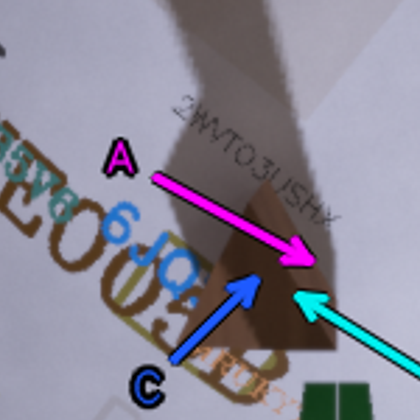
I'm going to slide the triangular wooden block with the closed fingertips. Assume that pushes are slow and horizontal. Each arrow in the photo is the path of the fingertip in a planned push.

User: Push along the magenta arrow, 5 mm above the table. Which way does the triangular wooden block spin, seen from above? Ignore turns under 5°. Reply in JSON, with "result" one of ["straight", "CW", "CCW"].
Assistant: {"result": "CW"}
